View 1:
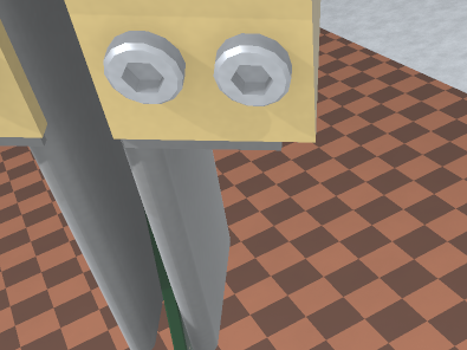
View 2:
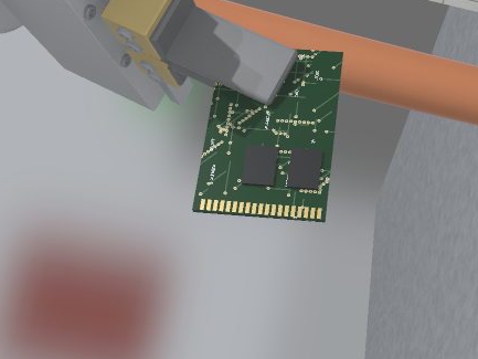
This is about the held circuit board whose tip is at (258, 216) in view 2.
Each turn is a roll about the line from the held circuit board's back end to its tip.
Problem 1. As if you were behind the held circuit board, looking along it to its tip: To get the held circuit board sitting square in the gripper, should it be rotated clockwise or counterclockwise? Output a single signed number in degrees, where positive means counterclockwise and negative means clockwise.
-2.7
